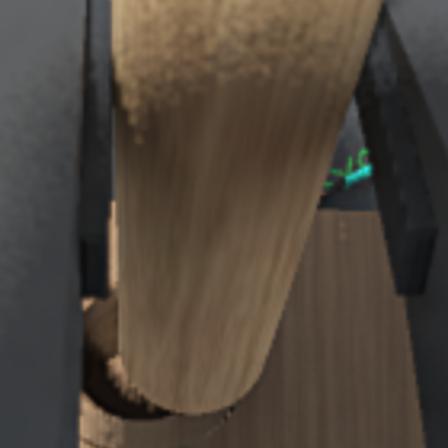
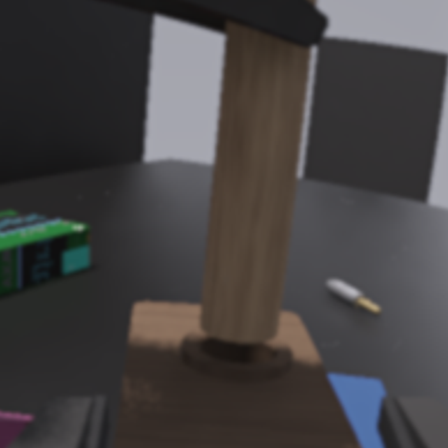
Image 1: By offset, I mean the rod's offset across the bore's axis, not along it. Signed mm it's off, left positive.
-5 mm

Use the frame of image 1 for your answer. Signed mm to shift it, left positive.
5 mm

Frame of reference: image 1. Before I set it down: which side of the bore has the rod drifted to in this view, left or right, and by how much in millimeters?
Right, 5 millimeters
